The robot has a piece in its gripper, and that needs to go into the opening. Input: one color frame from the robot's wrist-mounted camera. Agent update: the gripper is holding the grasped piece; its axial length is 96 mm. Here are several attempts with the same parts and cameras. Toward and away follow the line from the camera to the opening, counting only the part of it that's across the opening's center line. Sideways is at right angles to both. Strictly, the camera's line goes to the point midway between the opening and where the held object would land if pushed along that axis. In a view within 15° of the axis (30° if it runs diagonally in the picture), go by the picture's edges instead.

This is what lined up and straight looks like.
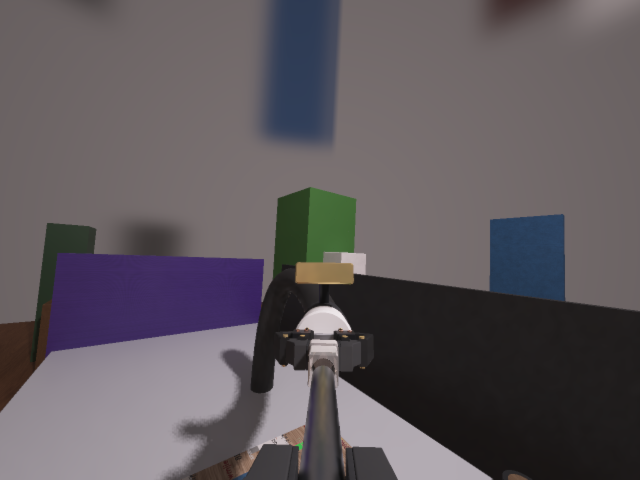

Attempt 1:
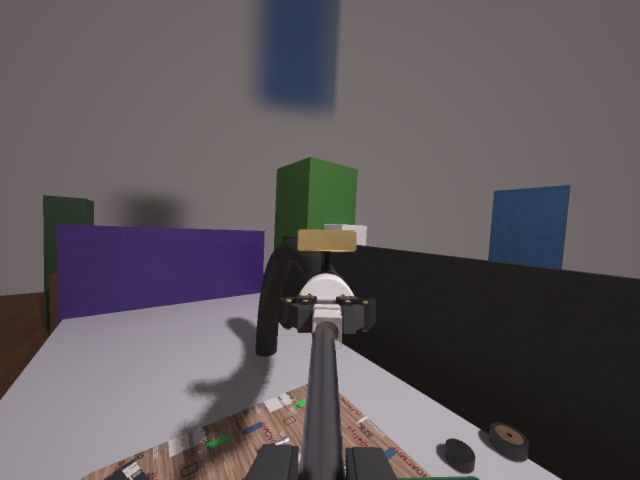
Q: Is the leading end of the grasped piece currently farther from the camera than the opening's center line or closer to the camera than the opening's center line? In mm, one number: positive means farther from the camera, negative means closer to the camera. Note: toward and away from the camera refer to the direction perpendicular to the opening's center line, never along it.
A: -1
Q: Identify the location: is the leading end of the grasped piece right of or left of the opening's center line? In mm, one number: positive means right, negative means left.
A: -2
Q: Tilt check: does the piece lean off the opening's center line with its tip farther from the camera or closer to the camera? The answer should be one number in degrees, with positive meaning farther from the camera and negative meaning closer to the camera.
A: -12
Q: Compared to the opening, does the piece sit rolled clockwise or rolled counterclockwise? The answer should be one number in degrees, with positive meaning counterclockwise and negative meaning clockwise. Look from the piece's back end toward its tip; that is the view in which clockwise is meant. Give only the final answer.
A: -21
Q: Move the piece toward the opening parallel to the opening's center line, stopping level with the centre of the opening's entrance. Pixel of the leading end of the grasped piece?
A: (323, 331)

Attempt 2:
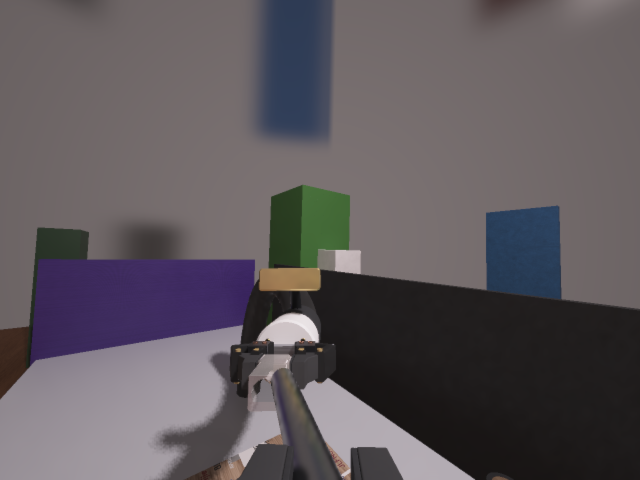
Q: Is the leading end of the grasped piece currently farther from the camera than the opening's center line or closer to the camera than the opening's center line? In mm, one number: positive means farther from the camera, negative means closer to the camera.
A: -13
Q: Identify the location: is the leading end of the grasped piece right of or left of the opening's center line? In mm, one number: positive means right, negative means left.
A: 6
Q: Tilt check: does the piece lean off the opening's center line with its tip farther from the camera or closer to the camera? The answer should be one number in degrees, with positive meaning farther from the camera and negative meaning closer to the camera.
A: 9
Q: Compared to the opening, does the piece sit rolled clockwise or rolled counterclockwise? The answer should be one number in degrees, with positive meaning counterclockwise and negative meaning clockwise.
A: 18
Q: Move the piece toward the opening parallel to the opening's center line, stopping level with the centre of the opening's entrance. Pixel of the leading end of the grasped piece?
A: (282, 378)

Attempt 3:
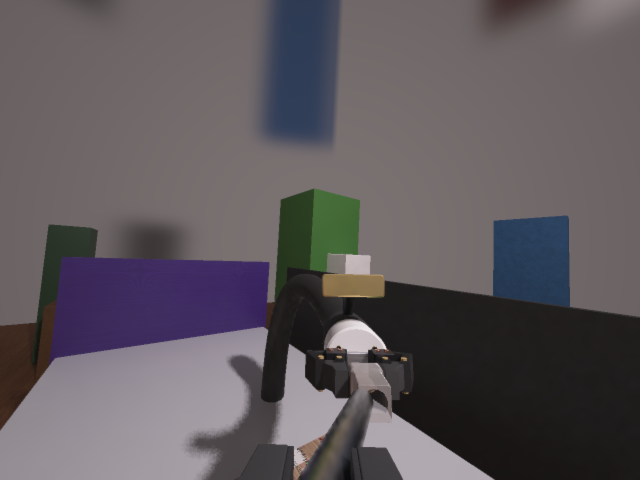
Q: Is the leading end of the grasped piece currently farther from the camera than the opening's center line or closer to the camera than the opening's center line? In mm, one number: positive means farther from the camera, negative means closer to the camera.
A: -5
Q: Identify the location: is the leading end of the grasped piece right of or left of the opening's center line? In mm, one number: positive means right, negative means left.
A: -7
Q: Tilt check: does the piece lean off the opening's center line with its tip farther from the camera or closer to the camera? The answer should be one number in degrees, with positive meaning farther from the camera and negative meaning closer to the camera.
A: 14
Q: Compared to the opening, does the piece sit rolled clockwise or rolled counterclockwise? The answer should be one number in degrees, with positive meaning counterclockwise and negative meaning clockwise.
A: -12
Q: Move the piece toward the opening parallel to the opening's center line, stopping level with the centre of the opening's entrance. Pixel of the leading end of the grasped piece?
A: (361, 400)

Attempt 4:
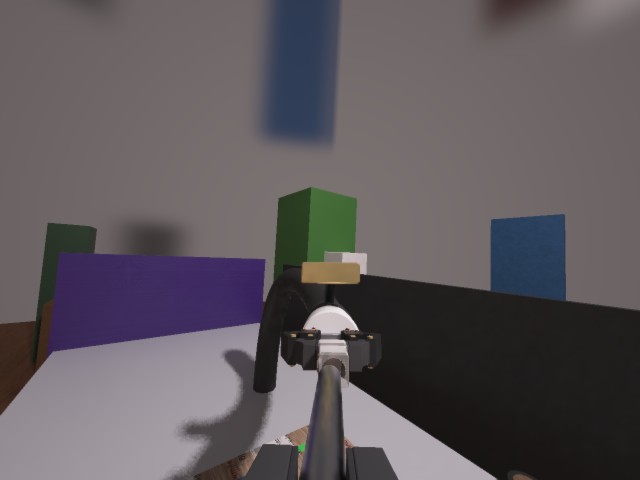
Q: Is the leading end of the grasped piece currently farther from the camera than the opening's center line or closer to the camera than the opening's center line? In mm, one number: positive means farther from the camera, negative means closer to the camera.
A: 0
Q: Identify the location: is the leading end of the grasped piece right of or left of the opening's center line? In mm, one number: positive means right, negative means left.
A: -3
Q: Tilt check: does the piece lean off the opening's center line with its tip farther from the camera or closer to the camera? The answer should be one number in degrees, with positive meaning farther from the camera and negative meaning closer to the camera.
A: 0
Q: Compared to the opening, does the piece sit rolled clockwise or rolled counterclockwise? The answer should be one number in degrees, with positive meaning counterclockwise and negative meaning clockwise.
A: 7
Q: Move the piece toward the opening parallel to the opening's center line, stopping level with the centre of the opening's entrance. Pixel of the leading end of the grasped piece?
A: (329, 370)
